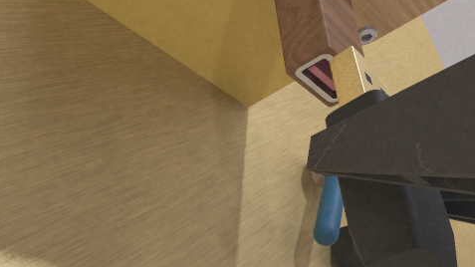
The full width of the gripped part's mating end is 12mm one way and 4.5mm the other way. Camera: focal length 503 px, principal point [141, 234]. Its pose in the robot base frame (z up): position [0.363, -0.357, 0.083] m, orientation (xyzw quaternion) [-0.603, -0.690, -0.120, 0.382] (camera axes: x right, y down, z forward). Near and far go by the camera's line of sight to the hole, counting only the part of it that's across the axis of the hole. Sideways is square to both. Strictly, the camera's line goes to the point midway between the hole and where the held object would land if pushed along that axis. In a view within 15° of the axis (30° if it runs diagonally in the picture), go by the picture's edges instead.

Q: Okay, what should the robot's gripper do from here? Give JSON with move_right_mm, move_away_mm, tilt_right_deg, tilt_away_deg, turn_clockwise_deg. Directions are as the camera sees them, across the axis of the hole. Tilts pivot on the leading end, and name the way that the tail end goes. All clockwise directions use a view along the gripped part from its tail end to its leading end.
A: {"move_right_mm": -4.9, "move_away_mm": 2.8, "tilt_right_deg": -1, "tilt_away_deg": 6, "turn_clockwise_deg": 2}
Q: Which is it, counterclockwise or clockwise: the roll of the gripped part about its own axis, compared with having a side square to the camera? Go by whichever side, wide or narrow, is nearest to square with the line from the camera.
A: Counterclockwise
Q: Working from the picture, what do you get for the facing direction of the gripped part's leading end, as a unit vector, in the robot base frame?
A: [-0.99, 0.09, -0.06]
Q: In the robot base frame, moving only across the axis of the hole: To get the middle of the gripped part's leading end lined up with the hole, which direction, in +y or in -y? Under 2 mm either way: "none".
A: none
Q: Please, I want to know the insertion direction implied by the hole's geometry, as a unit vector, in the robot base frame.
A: [-1.00, 0.00, 0.00]
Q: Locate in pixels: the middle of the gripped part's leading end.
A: [357, 69]
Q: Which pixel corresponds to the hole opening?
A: [329, 79]
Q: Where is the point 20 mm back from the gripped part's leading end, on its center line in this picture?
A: [381, 159]
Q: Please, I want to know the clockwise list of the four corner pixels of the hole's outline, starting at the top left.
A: [300, 71], [324, 57], [357, 87], [333, 99]
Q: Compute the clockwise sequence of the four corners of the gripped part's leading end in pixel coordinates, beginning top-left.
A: [327, 59], [351, 44], [385, 78], [362, 92]
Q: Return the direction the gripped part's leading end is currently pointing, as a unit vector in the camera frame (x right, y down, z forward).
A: [0.01, -0.88, 0.47]
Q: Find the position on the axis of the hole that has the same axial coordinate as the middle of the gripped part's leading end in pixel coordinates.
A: [331, 87]
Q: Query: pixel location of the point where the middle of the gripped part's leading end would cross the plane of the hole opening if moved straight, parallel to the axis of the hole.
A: [355, 61]
